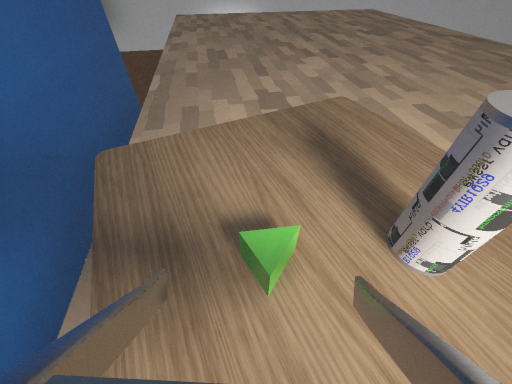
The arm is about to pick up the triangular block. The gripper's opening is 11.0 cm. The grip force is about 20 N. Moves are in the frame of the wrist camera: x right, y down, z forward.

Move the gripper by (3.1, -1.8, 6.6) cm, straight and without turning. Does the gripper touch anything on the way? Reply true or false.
false

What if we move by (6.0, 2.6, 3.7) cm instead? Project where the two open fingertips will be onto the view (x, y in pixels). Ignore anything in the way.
(265, 298) and (413, 304)

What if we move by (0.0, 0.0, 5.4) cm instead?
(193, 257) and (325, 262)

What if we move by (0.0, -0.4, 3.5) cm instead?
(185, 260) and (333, 265)

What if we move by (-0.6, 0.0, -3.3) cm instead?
(126, 314) and (374, 325)

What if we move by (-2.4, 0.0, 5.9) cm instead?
(166, 255) and (294, 260)

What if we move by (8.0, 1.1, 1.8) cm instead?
(295, 288) and (462, 295)

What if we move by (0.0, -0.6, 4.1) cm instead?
(188, 254) and (330, 260)
